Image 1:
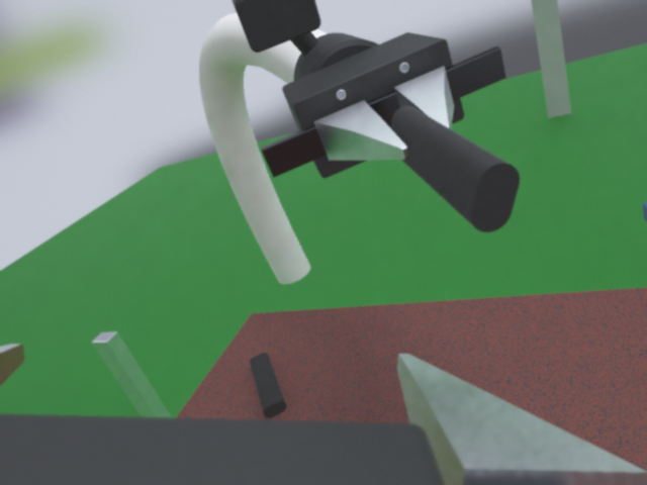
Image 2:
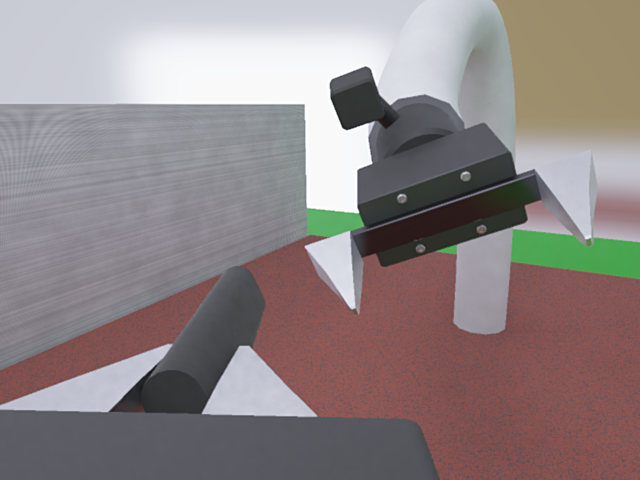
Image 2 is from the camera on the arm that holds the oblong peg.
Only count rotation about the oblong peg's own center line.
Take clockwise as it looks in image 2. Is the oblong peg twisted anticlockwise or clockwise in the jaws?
Anticlockwise

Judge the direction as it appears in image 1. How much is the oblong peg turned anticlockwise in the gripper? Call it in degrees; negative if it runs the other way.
-26

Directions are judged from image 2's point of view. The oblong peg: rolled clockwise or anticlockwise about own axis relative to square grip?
Anticlockwise

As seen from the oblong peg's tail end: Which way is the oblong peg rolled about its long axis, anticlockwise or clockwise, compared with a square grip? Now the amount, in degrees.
Anticlockwise, 26°
